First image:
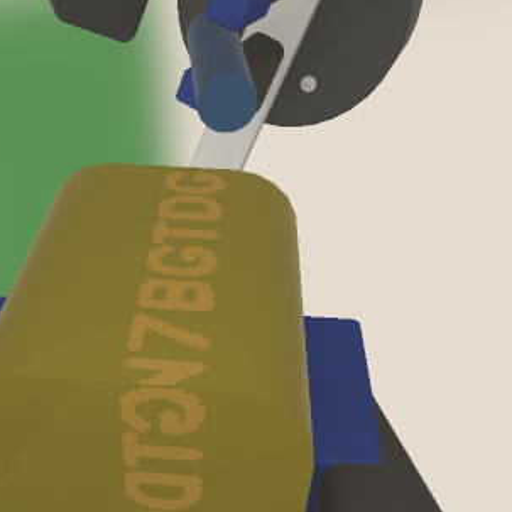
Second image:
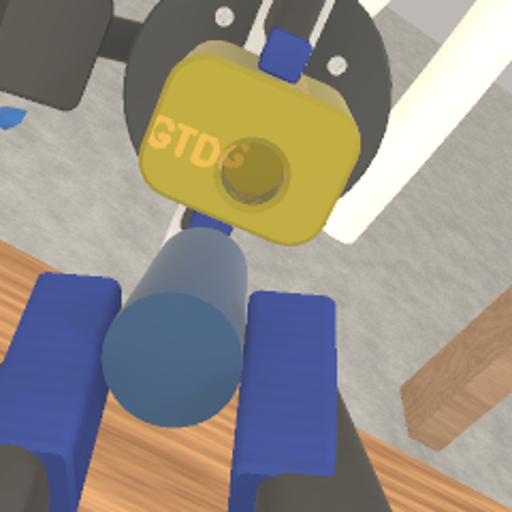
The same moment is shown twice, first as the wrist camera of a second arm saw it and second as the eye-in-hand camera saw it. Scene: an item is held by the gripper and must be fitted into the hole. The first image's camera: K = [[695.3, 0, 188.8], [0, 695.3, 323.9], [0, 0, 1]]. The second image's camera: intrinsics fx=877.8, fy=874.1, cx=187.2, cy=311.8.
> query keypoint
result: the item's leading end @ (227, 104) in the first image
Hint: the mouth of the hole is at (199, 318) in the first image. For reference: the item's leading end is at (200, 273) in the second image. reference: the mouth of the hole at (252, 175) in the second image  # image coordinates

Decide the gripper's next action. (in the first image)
Tilt the item's back end 8 degrees right, pivoting on its tip. Shift the item 1 mm left and 5 mm away from the camera. Then guide it straight in.
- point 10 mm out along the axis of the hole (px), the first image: (204, 276)
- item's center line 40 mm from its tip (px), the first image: (212, 36)
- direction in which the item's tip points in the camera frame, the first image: [0.05, 0.66, -0.75]
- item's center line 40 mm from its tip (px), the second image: (171, 361)
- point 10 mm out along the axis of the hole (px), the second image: (250, 187)
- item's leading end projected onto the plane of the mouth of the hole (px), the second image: (227, 170)
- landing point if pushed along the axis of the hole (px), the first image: (208, 290)
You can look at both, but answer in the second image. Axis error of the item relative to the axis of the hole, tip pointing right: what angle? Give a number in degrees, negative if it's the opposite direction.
-1
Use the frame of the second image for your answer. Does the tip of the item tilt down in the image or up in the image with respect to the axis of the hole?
down
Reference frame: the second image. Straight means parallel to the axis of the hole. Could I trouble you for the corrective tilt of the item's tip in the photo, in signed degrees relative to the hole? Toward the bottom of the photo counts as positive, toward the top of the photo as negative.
-8°
